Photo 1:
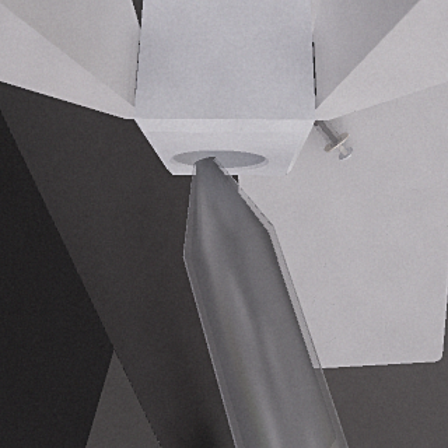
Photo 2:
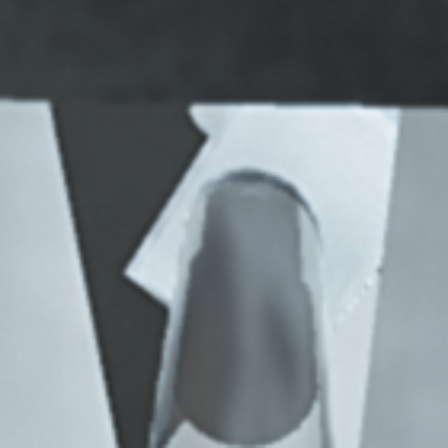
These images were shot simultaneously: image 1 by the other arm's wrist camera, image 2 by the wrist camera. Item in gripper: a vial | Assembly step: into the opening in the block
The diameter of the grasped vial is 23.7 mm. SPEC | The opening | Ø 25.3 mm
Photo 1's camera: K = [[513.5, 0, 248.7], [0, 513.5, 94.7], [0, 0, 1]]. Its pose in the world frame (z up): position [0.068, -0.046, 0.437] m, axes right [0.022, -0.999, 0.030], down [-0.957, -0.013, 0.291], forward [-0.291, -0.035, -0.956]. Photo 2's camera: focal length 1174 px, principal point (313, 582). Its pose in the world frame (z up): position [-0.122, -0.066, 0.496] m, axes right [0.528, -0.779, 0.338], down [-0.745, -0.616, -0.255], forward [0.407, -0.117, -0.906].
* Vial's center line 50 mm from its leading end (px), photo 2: (247, 327)
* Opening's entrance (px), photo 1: (219, 161)
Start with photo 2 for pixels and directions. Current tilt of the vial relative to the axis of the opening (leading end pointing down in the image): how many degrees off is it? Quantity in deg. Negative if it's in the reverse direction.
-11
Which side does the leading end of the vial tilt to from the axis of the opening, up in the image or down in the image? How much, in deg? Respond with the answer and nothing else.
Up, 11°
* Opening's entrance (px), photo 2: (251, 242)
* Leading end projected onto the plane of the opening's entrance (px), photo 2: (253, 203)
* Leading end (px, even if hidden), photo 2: (251, 204)
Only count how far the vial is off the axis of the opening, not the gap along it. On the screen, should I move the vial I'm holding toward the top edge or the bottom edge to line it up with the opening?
bottom
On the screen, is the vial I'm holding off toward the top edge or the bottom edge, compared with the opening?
top
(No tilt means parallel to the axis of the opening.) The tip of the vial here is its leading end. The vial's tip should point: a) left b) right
b
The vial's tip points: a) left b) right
a
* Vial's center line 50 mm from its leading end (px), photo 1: (266, 363)
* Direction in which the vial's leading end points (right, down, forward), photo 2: [-0.03, -0.62, 0.78]
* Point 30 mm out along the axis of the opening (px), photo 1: (217, 278)
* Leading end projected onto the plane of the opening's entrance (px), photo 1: (204, 156)
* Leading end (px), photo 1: (204, 160)
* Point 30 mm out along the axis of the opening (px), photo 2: (202, 277)
